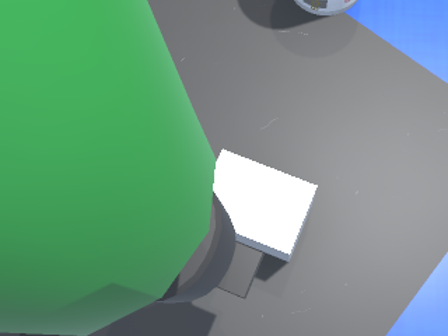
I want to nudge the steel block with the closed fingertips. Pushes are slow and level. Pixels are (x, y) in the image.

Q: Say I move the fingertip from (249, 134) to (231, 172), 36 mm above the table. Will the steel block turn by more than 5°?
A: Yes.
